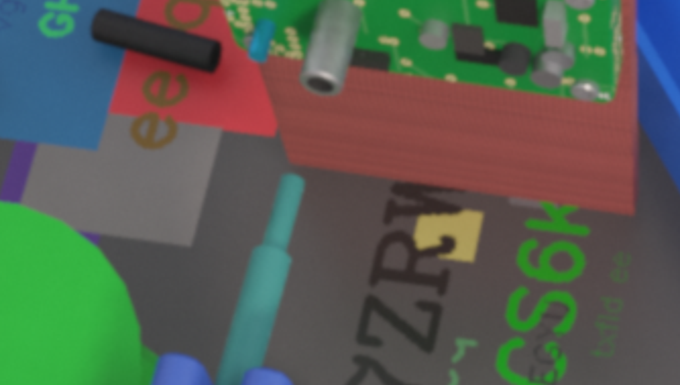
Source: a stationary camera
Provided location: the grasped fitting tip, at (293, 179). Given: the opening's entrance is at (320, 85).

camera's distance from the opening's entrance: 38.9 cm
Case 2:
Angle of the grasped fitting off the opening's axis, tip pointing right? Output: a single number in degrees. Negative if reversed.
0
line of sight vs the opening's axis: 61 degrees
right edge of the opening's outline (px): (333, 89)
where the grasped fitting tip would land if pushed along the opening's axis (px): (319, 85)
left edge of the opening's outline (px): (307, 81)
